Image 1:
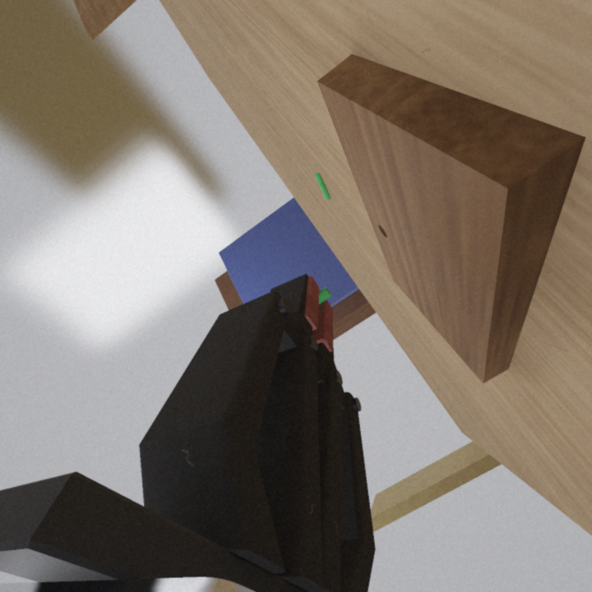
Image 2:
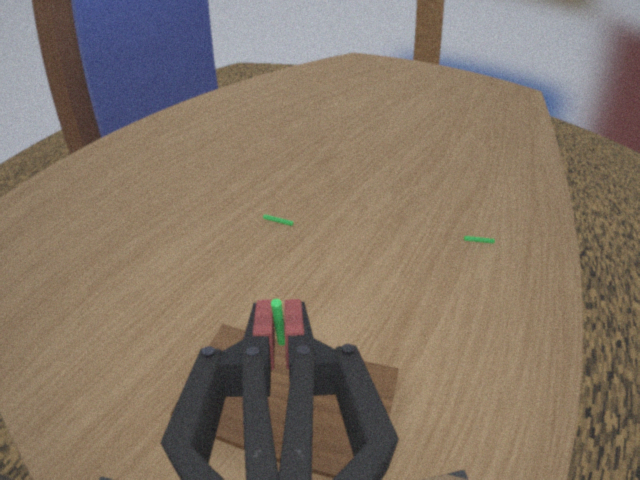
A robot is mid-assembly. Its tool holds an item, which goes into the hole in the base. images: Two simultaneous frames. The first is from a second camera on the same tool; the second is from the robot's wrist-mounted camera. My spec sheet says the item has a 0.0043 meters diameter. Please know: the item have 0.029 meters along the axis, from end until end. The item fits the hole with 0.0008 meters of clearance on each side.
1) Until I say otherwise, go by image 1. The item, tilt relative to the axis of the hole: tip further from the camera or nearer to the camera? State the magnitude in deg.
0 deg

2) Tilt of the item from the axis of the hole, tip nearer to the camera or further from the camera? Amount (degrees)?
0 deg

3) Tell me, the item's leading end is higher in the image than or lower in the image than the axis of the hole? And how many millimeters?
lower, 7.7 mm

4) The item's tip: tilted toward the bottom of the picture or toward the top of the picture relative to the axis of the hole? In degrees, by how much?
0 deg

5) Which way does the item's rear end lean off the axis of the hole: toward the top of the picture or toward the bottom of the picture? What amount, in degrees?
0 deg

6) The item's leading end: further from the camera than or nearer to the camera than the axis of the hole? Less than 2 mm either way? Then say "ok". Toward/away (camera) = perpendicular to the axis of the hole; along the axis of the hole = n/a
nearer

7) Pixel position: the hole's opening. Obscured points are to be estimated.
(382, 231)

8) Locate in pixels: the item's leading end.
(329, 291)

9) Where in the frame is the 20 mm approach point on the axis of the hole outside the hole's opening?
(339, 260)

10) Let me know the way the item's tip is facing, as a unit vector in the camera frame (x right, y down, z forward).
[0.82, -0.55, -0.13]

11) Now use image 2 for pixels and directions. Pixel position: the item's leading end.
(282, 342)

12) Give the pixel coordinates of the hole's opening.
(295, 360)

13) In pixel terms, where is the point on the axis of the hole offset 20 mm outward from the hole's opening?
(293, 340)

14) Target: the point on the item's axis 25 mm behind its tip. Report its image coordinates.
(276, 307)

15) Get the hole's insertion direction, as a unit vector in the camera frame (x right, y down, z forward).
[0.02, 0.76, 0.65]

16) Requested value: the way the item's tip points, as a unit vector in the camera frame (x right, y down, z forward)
[0.02, 0.76, 0.65]

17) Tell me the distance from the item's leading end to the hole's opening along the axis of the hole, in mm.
29.9 mm

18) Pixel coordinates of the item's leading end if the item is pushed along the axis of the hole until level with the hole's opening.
(287, 373)

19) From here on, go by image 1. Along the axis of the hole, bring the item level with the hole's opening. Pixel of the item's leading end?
(396, 246)
